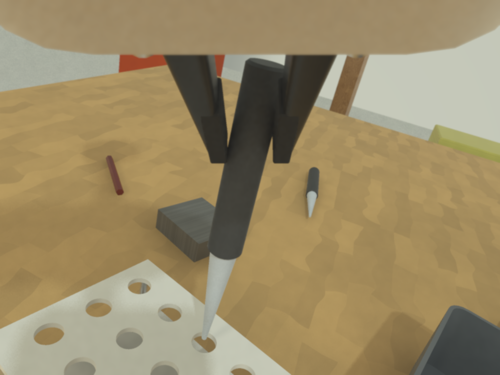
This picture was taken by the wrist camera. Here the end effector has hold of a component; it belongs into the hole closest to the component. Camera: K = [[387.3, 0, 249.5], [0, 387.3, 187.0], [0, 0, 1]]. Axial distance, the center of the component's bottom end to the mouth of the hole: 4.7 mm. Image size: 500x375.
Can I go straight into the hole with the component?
Not yet. Move the component 0.17 cm to the far side. Then push it straight in.

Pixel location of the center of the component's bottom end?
x=204, y=337

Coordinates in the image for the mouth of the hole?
x=204, y=342

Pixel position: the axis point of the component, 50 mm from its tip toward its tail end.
x=223, y=253

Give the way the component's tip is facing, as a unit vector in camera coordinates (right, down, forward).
[-0.21, 0.87, 0.44]

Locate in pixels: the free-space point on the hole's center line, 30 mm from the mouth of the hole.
x=215, y=295

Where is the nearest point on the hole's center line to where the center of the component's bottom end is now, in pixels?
x=205, y=335

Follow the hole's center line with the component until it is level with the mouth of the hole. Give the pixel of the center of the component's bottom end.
x=202, y=344

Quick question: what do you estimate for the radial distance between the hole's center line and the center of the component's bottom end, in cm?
0.18 cm
